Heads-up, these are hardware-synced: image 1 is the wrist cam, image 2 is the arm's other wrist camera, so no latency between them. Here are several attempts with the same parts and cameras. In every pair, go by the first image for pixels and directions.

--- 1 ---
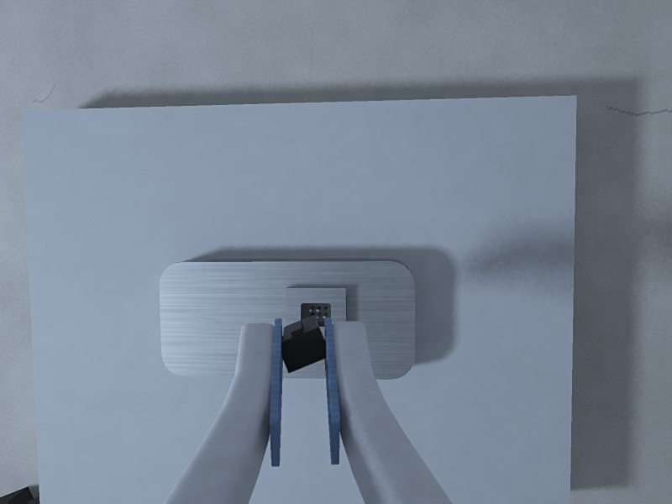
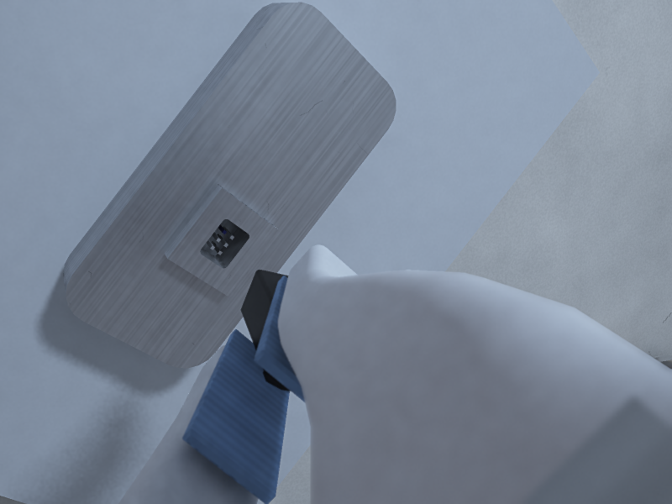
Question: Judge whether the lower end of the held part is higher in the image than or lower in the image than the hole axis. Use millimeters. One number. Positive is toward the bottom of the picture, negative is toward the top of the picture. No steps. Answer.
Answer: 0.0
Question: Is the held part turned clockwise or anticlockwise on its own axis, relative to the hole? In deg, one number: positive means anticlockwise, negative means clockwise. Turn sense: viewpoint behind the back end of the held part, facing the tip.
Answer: 21
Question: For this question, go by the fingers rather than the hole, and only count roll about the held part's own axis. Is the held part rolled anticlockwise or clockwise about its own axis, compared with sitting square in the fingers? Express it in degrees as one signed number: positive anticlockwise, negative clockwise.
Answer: 21
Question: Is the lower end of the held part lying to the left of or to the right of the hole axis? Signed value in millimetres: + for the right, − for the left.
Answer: 0.0
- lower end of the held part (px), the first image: [303, 332]
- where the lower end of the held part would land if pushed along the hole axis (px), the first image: [315, 314]
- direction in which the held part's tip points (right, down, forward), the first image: [-0.06, -0.07, 1.00]

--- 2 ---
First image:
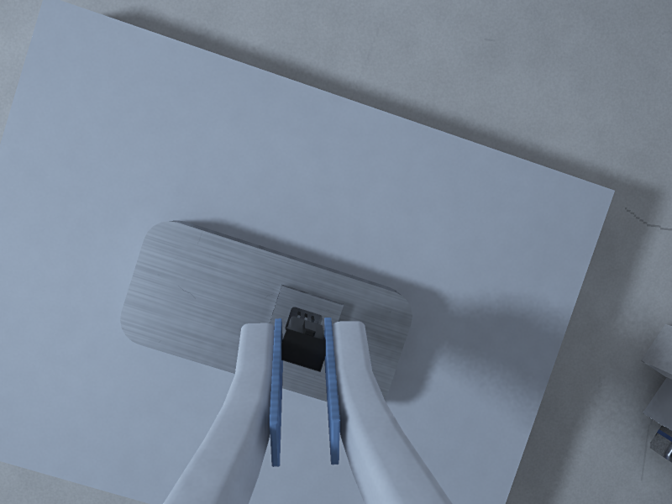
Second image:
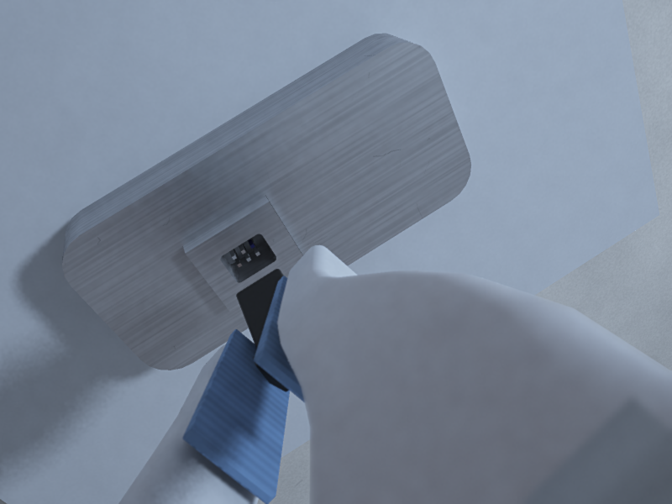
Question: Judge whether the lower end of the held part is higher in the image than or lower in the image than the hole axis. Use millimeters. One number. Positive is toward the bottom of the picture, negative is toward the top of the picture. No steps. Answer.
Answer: 0.0
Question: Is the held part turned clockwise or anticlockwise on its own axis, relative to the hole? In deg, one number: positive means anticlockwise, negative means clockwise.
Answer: 0
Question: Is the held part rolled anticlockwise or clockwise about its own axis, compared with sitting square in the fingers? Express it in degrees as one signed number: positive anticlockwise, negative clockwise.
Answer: -19
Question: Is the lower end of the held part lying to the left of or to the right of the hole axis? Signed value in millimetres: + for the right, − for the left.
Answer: -0.1
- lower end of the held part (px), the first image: [303, 332]
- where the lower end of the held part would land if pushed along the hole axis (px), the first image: [303, 322]
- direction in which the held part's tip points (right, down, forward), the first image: [-0.05, -0.07, 1.00]

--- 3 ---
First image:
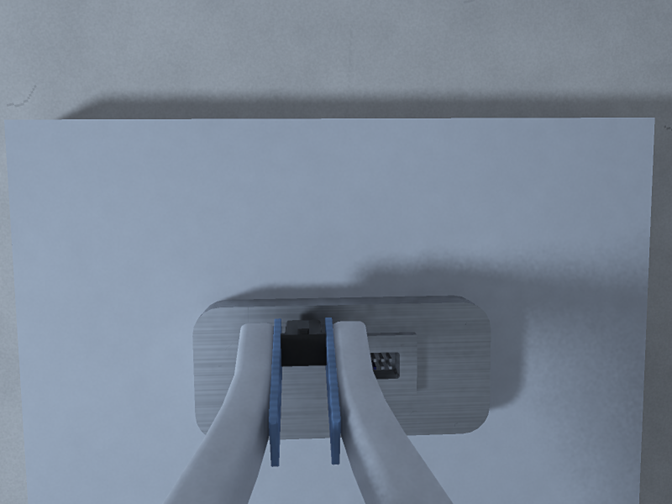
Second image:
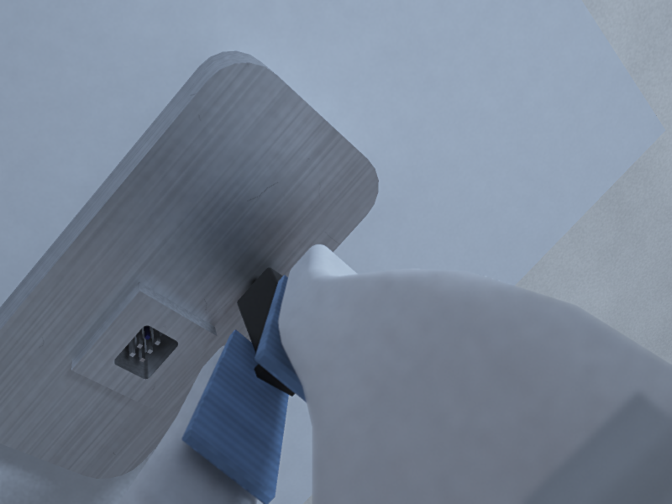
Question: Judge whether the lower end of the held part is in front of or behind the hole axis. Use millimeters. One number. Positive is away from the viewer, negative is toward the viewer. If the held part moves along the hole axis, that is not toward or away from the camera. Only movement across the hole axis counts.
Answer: -13.7
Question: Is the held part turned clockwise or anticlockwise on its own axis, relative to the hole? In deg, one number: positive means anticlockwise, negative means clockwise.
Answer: 0
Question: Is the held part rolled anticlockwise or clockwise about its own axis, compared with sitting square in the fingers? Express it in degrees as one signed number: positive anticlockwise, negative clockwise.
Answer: 0
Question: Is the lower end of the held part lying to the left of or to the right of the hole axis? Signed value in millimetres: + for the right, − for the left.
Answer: -17.0
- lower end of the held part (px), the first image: [303, 332]
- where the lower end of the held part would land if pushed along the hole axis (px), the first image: [303, 332]
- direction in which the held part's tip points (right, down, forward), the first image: [-0.06, -0.07, 1.00]

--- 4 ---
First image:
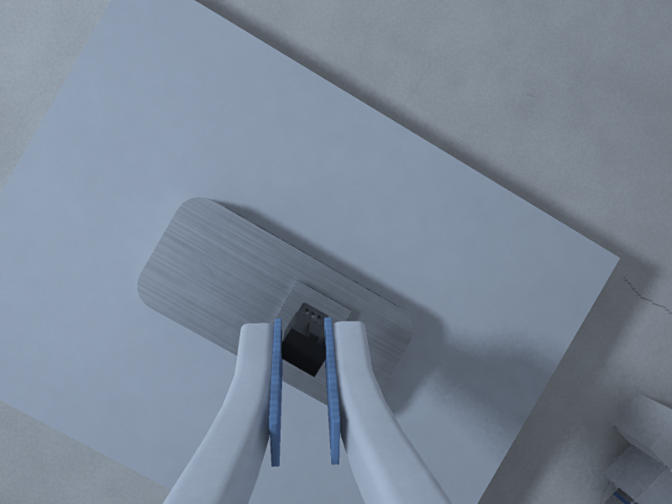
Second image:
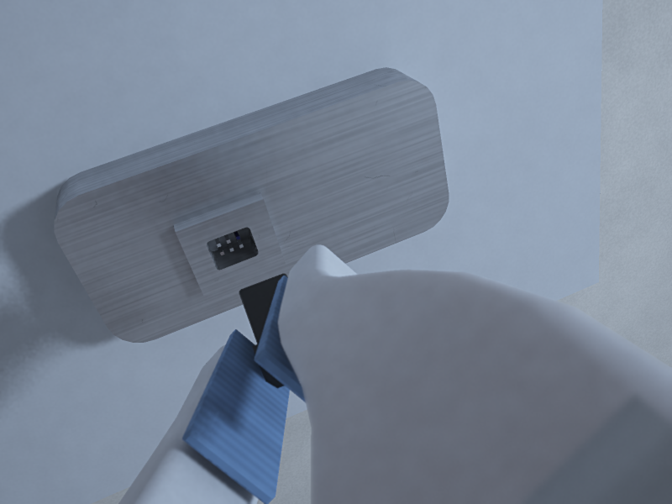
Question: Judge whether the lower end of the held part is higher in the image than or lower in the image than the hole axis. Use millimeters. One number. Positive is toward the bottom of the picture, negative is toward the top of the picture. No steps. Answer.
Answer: -0.6
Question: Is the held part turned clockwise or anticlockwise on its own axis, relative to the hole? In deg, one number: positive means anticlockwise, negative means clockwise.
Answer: -1
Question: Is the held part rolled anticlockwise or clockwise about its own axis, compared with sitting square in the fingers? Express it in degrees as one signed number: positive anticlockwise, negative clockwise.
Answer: -32
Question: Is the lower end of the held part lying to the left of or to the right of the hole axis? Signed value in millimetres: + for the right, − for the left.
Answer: -2.3
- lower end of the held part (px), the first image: [304, 330]
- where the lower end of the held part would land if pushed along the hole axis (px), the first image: [302, 317]
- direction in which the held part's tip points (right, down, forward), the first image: [-0.03, -0.13, 0.99]

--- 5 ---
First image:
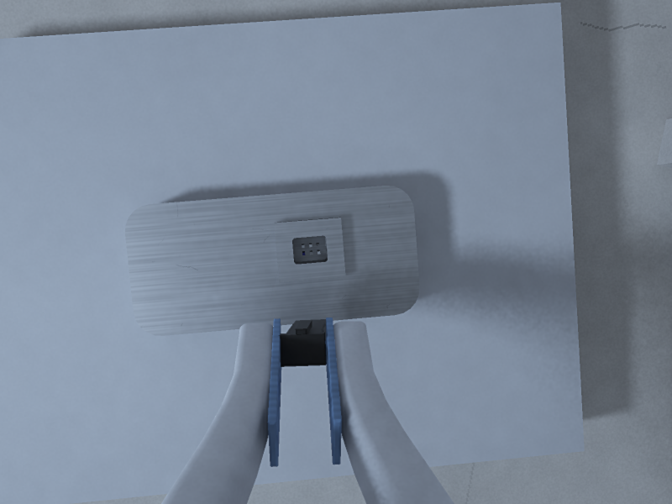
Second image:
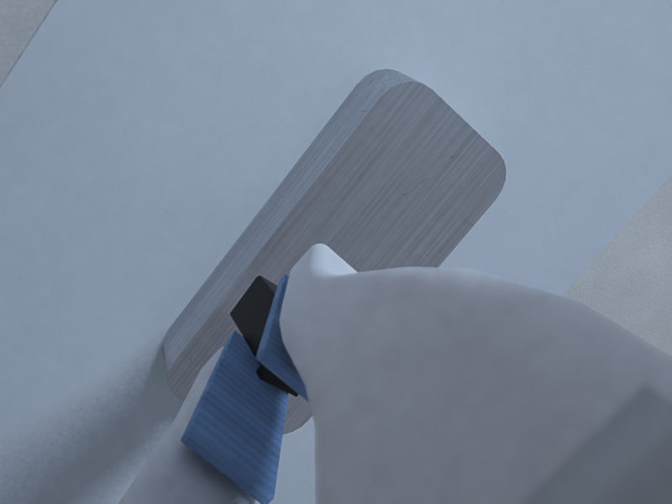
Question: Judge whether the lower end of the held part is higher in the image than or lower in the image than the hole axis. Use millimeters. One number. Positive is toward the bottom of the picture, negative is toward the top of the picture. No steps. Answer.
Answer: 20.0
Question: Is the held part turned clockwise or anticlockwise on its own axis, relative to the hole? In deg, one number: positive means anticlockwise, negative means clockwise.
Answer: -2
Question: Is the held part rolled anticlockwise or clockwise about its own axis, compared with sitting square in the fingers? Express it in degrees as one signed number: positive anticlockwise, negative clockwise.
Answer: 2
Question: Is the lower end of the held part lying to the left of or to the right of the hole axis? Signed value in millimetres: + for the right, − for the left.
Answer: 0.3
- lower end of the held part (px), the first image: [311, 332]
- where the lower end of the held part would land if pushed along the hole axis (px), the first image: [311, 325]
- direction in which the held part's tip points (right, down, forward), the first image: [0.07, -0.07, 1.00]
